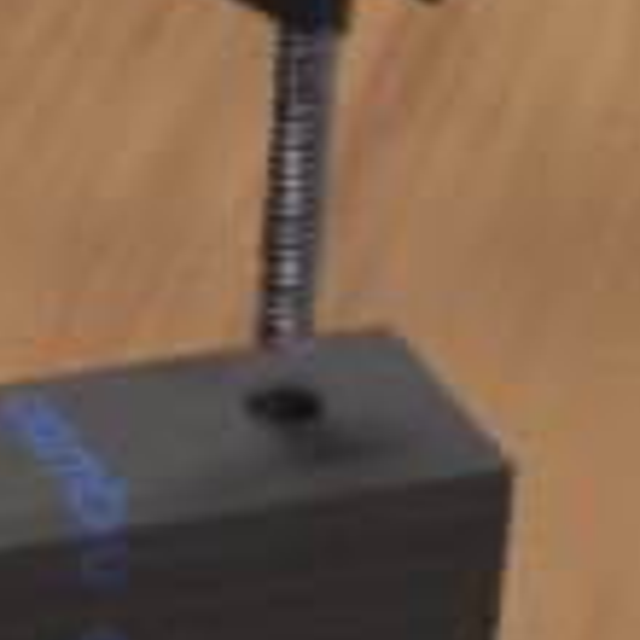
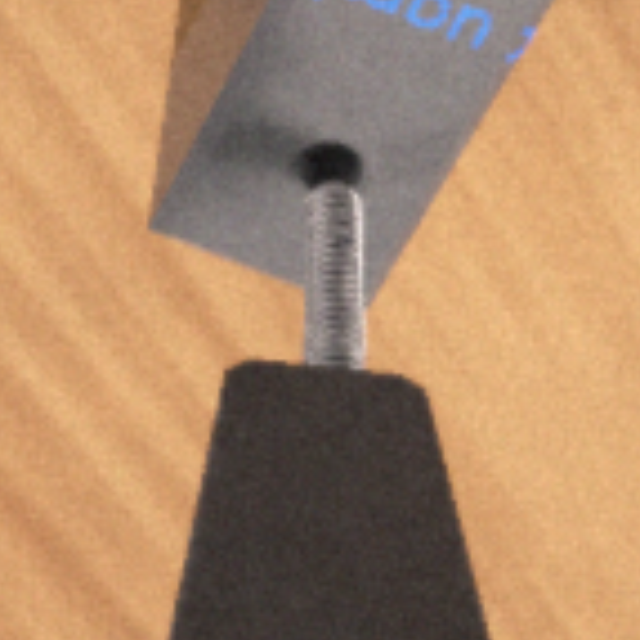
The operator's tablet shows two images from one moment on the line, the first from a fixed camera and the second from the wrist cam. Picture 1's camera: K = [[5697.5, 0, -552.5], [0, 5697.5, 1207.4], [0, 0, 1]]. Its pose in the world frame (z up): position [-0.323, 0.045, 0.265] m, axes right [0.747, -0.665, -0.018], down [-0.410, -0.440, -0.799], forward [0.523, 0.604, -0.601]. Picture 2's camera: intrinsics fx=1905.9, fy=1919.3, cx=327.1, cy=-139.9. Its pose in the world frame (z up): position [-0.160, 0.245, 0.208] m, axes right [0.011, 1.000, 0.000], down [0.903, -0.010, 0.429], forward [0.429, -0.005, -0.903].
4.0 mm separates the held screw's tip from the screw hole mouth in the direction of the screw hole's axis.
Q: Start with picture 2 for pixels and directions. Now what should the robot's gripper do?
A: It's lined up and straight, so slide it straight in.
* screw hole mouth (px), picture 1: [283, 398]
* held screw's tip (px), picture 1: [283, 341]
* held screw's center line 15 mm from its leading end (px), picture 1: [301, 116]
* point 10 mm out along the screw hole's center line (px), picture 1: [295, 252]
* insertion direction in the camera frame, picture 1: [0.02, 0.80, 0.60]
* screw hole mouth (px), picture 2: [330, 174]
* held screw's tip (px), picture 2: [333, 203]
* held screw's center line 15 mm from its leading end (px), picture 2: [333, 343]
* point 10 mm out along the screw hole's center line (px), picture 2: [330, 259]
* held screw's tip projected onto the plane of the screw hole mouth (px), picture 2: [332, 171]
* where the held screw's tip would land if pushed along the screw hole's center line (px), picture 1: [278, 398]
